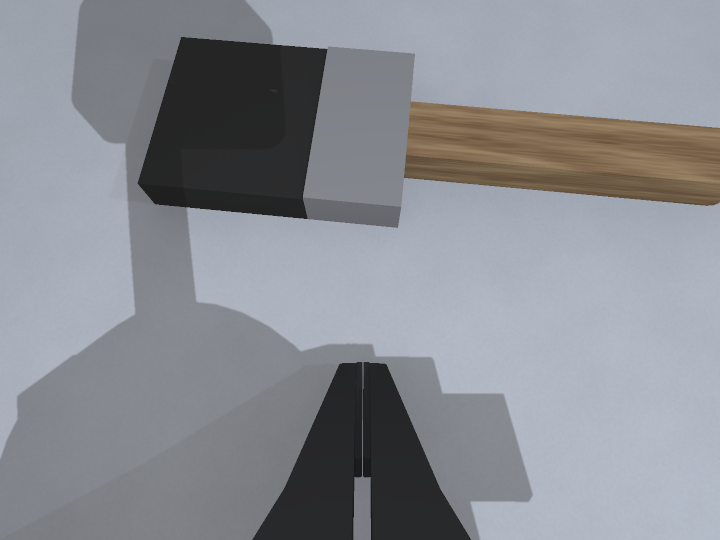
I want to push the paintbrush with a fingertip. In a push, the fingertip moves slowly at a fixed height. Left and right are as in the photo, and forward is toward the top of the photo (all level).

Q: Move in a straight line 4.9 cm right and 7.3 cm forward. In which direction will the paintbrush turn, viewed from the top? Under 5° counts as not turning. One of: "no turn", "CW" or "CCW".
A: CCW

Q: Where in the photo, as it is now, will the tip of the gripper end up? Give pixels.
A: (525, 121)

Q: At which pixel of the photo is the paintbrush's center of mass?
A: (388, 138)
